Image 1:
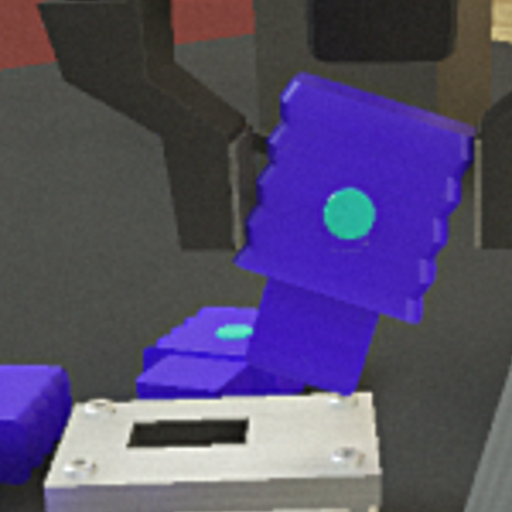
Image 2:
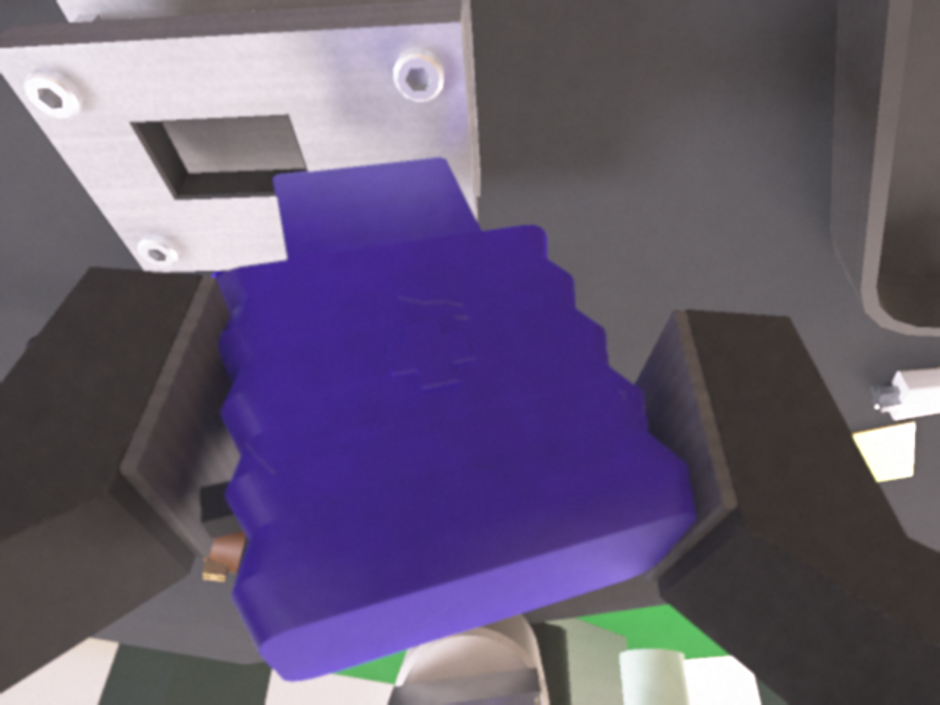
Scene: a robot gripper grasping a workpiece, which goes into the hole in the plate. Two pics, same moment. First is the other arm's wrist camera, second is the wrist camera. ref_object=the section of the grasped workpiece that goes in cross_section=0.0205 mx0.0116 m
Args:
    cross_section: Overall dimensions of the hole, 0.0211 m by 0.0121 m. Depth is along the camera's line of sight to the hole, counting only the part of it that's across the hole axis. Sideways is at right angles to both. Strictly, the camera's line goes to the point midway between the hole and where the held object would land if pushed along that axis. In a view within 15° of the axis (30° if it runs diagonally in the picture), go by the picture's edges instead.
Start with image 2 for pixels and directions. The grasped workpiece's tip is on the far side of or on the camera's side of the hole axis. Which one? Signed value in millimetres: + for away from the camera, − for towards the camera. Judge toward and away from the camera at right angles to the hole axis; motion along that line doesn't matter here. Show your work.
Image 2: tip at [364, 203], hole at [227, 160]
Image 1: tip at [301, 371], hole at [188, 432]
Let g be the gap along the axis, d the offset away from image 2's camera, and s the offset to the right in image 2
s ≈ 18.0 mm
In image 2 it looks -3.1 mm out along the axis: 0.66 g + 0.74 d - 0.11 s = -3.1
In image 1 it looks 9.6 mm out along the axis: 0.92 g - 0.31 d - 0.24 s = 9.6
Solving: g = 11.2 mm, d = -11.5 mm
So: -11.5
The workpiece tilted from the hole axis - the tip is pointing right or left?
left
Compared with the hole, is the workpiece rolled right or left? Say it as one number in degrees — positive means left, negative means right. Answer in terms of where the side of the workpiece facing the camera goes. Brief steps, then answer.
Across its tip, its midline runs from [285, 213] to [438, 194]
Matched to the hole, that would run from [288, 222] to [438, 185]
So it's rolled about 8° right
So: -8
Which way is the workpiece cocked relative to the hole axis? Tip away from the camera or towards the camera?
away
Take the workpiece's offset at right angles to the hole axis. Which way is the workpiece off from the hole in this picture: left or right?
right
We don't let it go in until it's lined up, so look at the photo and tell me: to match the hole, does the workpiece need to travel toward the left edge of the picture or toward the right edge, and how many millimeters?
Toward the left edge, 18.0 mm
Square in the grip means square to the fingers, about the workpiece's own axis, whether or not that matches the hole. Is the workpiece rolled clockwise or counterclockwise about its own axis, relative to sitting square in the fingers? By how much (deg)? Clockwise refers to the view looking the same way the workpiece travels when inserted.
counterclockwise, 1°
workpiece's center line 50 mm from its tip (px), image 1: [385, 106]
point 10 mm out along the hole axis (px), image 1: [185, 382]
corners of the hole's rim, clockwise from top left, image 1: [135, 422], [246, 418], [244, 443], [128, 448]
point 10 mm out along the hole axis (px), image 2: [206, 206]
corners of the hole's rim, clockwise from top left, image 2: [133, 124], [286, 117], [312, 192], [176, 197]
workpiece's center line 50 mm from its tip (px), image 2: [490, 594]
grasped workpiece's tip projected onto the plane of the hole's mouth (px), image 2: [375, 151]
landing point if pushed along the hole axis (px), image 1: [303, 427]
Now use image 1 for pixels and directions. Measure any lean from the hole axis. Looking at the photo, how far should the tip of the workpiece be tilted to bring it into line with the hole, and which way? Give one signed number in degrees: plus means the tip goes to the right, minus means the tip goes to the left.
19°
